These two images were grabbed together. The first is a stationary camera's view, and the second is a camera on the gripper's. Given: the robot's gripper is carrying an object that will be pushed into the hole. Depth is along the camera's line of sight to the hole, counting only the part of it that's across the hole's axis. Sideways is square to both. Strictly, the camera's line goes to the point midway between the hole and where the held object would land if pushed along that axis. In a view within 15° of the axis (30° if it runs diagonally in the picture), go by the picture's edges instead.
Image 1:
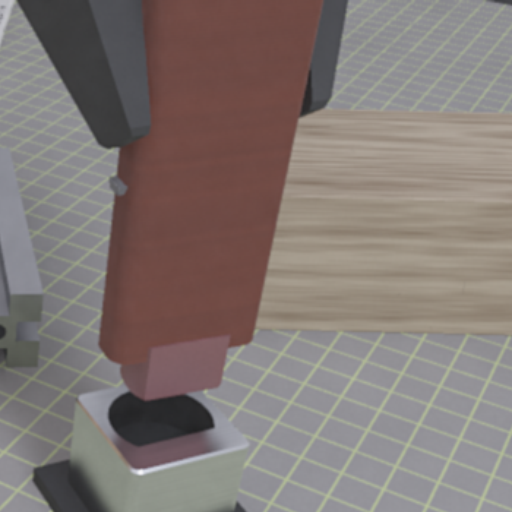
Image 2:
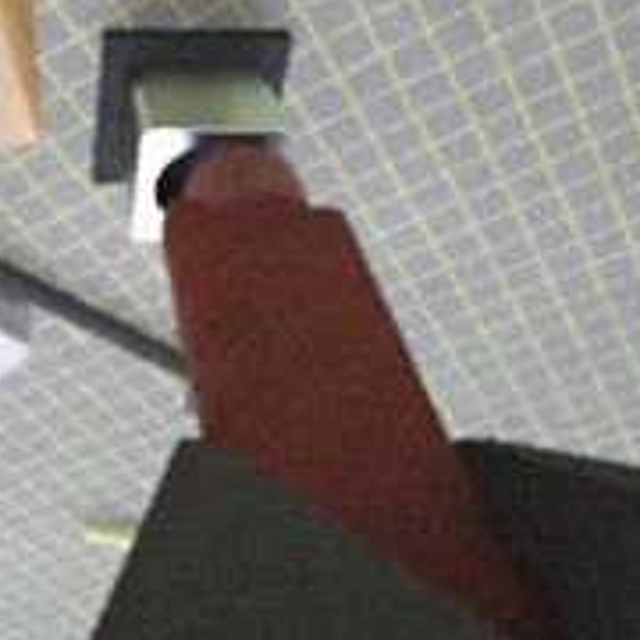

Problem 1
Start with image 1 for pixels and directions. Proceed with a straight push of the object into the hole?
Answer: No. Twist the object 5° counterclockwise, as seen from its tail end. Move the object 0.55 cm closer to the camera. Then slide it straight in.
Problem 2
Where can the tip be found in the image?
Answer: (169, 378)
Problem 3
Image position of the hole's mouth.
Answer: (160, 419)
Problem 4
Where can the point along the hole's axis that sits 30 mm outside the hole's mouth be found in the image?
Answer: (184, 278)
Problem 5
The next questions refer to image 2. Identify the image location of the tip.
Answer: (240, 189)
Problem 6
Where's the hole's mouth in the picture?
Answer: (208, 187)
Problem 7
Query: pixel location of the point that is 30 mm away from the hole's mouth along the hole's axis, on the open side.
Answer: (249, 326)
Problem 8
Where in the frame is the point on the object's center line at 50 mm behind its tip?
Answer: (334, 473)
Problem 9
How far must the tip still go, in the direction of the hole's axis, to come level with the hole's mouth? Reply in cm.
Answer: 0.54 cm
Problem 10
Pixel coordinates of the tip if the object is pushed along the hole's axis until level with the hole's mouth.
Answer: (233, 168)
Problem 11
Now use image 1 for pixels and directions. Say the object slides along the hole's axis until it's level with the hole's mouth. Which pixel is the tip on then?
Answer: (165, 401)
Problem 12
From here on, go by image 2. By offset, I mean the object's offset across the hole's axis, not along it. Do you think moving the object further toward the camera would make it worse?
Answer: Yes
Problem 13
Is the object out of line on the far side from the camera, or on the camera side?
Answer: On the camera side, 2.7 mm.
